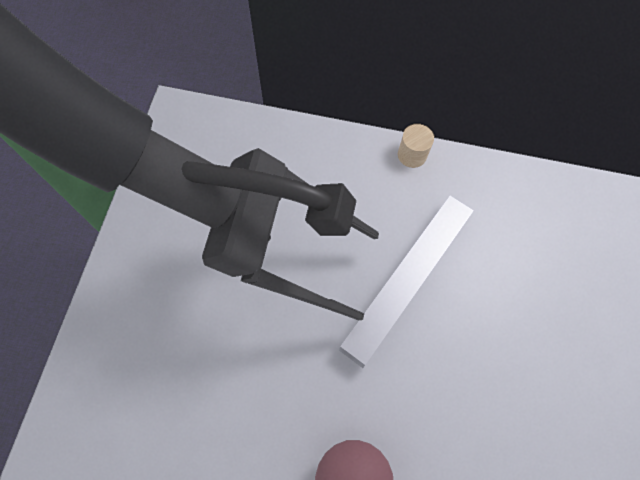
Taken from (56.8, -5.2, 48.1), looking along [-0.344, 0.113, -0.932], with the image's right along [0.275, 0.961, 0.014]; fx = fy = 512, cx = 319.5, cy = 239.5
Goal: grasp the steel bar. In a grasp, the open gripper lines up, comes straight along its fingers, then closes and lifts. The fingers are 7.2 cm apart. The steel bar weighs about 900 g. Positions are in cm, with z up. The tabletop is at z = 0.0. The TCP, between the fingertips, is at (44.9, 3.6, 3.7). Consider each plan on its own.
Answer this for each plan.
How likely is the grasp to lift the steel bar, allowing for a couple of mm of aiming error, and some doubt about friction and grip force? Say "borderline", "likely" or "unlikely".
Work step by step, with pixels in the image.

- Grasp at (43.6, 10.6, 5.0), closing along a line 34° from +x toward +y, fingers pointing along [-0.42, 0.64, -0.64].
Open fingertips: (408, 214) and (472, 262)
Their height above the table: 5.0 cm
Way in: clear.
Between the pads: nothing. They close 3.2 cm to the side of it.
Answer: unlikely

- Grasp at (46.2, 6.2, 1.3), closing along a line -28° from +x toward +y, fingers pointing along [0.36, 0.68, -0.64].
Open fingertips: (391, 326) and (402, 254)
Their height above the table: 1.3 cm
Way in: a finger hits the steel bar at (375, 321).
Answer: unlikely

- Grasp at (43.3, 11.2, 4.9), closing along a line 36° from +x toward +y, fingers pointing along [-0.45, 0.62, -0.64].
Open fingertips: (412, 211) and (478, 256)
Their height above the table: 4.9 cm
Way in: clear.
Between the pads: nothing. They close 3.2 cm to the side of it.
Answer: unlikely
